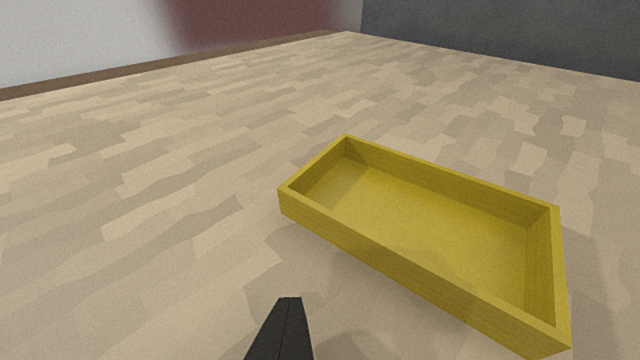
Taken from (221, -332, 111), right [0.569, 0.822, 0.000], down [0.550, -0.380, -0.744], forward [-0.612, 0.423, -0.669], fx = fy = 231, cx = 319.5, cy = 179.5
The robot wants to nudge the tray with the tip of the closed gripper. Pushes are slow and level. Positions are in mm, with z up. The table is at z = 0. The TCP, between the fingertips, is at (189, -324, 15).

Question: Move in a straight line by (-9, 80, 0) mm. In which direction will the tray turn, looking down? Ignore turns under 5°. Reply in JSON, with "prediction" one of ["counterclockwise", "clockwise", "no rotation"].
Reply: {"prediction": "no rotation"}

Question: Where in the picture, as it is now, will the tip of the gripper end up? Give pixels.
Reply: (411, 207)

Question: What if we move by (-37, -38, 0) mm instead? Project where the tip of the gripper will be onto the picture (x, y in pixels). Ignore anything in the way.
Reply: (165, 289)

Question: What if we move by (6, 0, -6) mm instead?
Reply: (300, 334)

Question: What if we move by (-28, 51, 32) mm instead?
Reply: (353, 162)

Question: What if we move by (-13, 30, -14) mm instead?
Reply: (332, 263)
